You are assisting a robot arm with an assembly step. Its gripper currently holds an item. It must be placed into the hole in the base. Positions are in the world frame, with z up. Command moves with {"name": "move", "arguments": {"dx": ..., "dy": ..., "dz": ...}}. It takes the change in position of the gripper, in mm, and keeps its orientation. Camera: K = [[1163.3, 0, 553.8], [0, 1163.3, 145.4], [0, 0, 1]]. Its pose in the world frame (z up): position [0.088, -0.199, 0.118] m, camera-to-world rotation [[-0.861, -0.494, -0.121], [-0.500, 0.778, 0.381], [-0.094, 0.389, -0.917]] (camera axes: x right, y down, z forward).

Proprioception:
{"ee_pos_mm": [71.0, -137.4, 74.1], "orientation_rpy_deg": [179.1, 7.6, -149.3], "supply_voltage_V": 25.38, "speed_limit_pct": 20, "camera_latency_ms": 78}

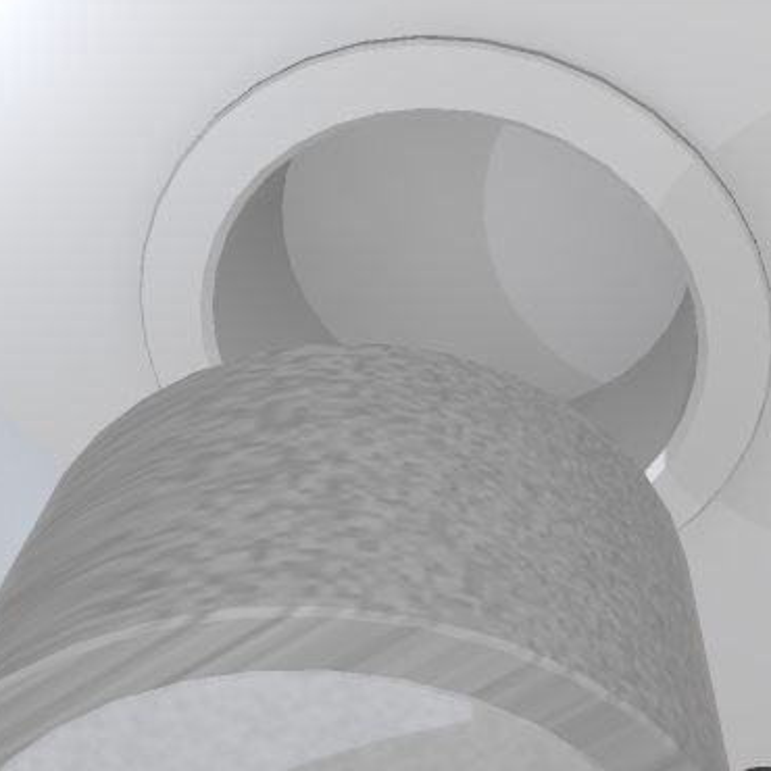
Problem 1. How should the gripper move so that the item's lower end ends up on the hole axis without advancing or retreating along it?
{"name": "move", "arguments": {"dx": 0.9, "dy": -2.5, "dz": 0.0}}
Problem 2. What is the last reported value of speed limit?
20%
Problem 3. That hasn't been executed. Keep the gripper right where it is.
{"name": "move", "arguments": {"dx": 0.0, "dy": 0.0, "dz": 0.0}}
